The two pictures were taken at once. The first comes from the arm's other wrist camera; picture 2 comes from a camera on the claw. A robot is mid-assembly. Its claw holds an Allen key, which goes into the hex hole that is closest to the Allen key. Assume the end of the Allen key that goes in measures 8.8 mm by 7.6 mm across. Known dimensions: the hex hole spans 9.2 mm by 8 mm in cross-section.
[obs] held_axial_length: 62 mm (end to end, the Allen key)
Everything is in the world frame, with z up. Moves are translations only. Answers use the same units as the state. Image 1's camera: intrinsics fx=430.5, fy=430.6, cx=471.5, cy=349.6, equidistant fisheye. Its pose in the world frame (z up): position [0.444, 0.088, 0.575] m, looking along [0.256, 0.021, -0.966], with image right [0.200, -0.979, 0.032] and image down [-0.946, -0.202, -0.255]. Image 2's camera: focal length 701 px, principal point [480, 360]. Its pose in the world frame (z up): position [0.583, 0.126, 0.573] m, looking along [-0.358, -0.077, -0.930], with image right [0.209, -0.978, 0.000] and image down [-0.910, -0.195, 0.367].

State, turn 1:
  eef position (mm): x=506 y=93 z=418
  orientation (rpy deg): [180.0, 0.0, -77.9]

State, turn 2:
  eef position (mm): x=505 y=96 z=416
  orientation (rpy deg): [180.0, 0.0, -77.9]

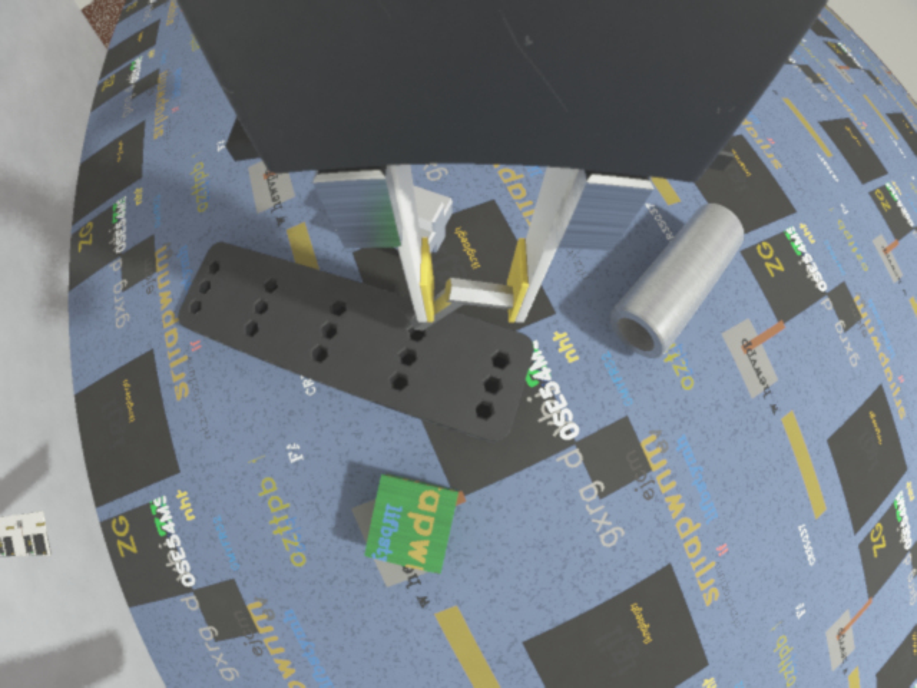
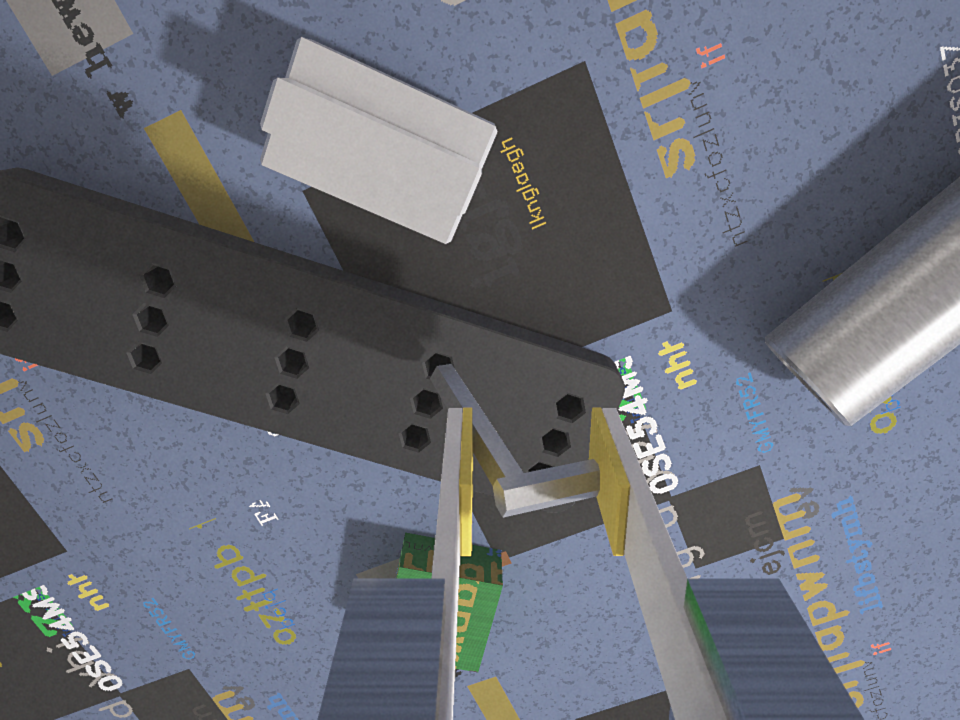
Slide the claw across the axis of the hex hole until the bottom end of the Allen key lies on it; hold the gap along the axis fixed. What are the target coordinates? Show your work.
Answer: Now at x=505 y=96 z=416
Move by x=-2 y=2 z=0
x: 505 - 2 = 503
y: 96 + 2 = 98
z: 416 + 0 = 416
Answer: x=503 y=98 z=416

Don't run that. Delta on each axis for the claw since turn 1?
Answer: x=-1 y=3 z=-2
